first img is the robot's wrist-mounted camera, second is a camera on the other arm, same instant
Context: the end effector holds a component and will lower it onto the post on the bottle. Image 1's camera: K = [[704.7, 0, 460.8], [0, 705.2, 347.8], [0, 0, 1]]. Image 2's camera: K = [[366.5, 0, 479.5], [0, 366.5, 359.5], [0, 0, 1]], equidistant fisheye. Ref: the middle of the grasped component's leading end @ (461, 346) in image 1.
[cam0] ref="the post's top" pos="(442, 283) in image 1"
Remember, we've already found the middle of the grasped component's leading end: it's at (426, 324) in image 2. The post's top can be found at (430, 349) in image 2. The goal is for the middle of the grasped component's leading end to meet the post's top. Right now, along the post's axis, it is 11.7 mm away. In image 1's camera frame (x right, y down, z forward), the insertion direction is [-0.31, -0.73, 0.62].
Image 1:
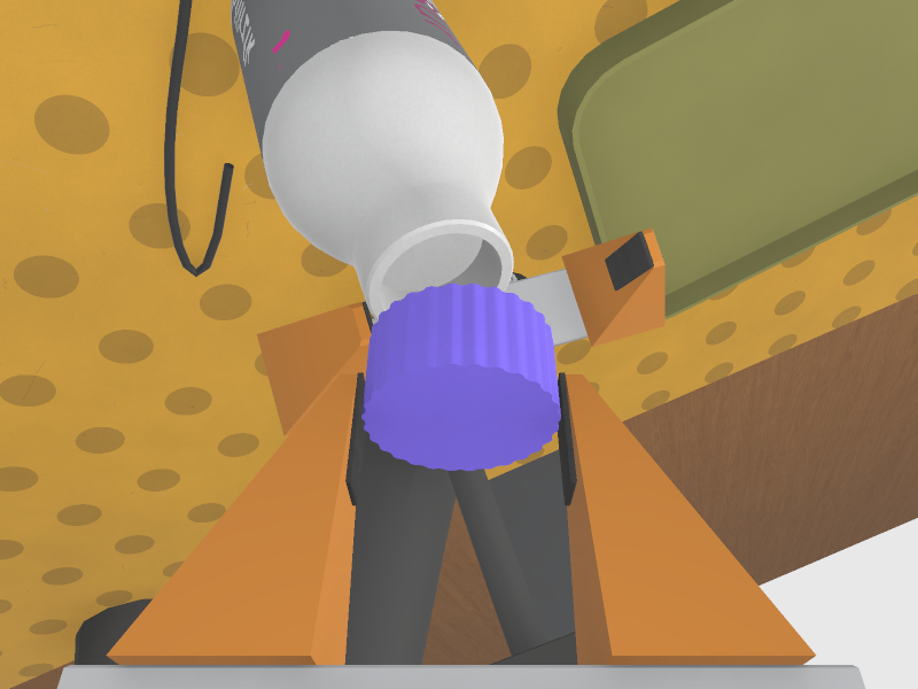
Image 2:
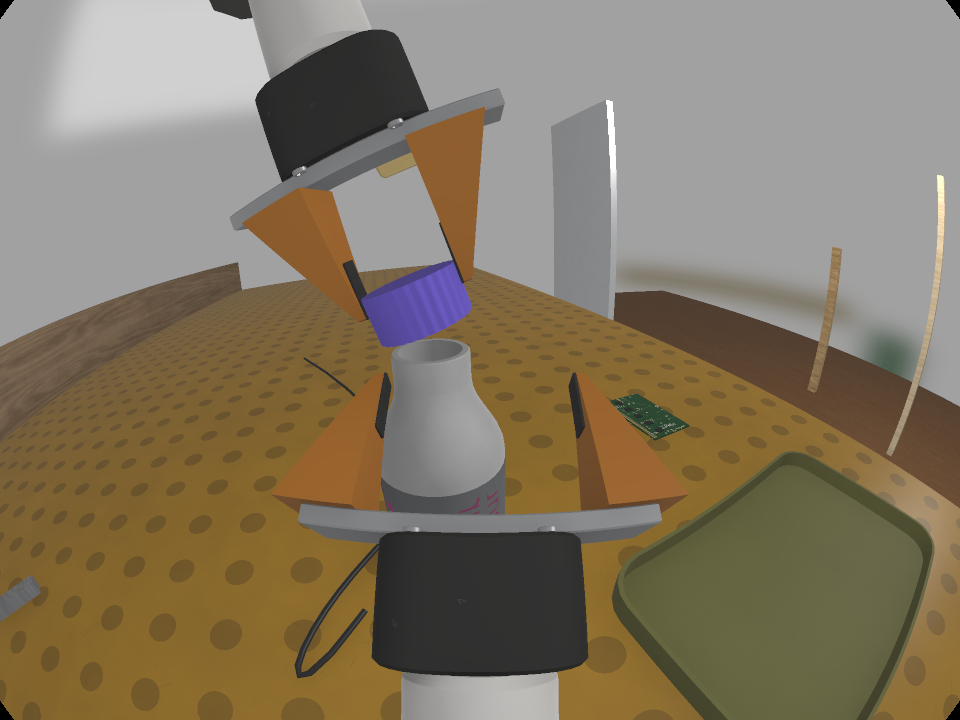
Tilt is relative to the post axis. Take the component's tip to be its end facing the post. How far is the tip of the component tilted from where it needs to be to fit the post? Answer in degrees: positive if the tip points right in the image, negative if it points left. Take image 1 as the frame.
+18°

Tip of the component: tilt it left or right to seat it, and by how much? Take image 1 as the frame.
Left by 18°

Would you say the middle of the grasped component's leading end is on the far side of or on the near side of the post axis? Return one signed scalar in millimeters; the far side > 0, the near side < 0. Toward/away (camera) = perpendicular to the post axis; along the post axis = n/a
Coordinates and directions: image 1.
5.7

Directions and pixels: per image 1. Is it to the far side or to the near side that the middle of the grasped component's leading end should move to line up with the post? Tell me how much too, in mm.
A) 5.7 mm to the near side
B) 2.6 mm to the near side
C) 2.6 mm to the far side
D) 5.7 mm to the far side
A

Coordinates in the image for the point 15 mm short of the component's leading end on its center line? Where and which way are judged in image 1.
(461, 411)

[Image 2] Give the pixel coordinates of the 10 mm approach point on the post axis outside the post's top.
(428, 324)

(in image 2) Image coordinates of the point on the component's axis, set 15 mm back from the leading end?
(409, 285)

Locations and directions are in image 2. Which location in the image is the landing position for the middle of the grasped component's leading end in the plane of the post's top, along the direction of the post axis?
(428, 355)

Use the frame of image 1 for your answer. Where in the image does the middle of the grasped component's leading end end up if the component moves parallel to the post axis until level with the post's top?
(443, 304)

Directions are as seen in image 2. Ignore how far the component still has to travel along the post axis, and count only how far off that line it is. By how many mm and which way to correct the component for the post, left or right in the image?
0.7 mm right

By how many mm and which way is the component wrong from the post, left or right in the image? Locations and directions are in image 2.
0.7 mm left

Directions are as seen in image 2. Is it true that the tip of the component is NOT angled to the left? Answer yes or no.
yes
